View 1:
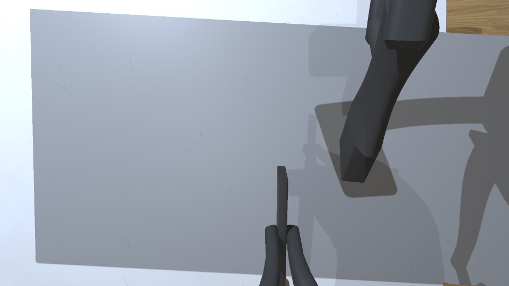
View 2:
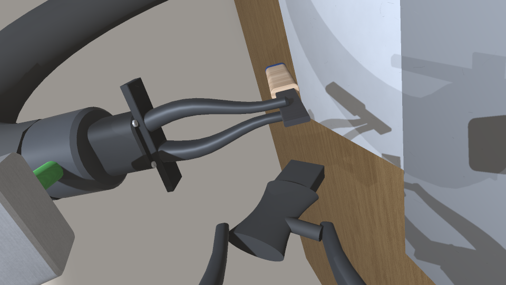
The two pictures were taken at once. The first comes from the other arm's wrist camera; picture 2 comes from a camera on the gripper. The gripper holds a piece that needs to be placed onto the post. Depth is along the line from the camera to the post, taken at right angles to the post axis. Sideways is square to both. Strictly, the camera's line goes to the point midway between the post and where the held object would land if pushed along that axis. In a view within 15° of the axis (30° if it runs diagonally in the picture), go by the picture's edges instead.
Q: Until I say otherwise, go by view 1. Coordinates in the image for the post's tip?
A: (282, 173)

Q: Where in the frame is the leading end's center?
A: (351, 160)

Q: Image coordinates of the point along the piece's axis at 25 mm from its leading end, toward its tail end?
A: (366, 122)

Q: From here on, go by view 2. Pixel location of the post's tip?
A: (297, 121)

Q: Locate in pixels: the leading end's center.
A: (307, 168)

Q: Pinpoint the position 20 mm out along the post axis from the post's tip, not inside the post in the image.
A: (302, 134)

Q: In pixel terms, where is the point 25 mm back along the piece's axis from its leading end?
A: (291, 191)

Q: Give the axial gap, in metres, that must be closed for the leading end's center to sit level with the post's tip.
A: 0.0059 m

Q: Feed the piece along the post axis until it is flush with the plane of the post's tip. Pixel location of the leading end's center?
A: (305, 164)

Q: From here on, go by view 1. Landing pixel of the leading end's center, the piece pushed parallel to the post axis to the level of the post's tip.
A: (349, 172)

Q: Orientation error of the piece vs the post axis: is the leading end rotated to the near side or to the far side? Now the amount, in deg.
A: 31° to the far side

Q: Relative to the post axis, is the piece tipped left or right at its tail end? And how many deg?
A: 6° right

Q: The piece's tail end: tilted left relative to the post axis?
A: no

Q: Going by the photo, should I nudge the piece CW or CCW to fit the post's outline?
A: Nudge it 9° CCW.

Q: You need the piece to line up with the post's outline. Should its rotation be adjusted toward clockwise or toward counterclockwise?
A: It should be adjusted toward counterclockwise.

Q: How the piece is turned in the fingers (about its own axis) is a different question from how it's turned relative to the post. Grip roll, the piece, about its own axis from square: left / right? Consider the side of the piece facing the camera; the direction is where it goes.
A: right

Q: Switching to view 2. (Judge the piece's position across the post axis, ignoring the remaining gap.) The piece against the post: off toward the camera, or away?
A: away
